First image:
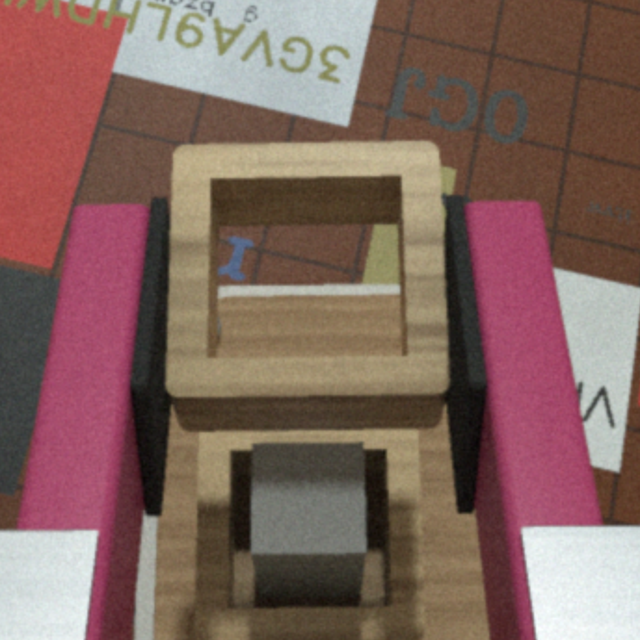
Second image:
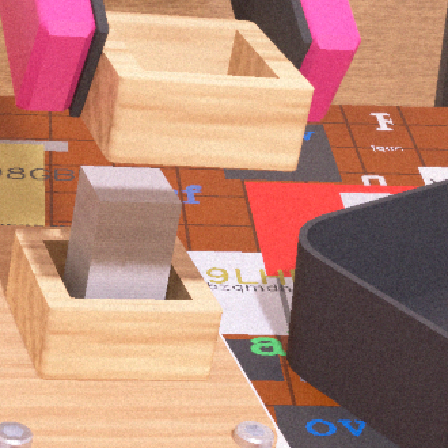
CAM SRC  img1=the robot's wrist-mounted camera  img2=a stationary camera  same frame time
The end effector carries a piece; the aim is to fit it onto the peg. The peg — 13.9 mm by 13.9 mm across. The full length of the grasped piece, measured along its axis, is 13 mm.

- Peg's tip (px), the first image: [308, 497]
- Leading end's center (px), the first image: [308, 308]
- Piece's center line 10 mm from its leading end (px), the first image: [307, 275]
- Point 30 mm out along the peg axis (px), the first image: [306, 426]
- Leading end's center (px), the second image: [176, 128]
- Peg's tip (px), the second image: [130, 184]
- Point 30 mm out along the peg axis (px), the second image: [159, 13]
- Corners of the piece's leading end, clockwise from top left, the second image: [61, 86], [237, 97], [298, 172], [107, 163]
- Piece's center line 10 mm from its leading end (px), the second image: [187, 67]
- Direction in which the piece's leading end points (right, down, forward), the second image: [-0.15, 0.90, 0.41]
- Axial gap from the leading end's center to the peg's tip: 17.8 mm
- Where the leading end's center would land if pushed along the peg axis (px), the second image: [157, 232]
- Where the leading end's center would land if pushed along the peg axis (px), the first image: [310, 358]
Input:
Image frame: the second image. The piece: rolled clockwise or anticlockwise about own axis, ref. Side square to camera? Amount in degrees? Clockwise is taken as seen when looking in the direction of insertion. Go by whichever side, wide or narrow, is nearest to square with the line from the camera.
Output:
Anticlockwise, 20 deg
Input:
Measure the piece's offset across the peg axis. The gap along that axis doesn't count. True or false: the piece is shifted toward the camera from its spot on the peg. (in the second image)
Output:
True
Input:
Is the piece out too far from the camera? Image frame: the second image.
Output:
No
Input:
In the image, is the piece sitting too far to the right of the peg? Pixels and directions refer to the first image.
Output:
Yes
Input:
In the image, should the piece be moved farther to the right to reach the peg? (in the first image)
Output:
No
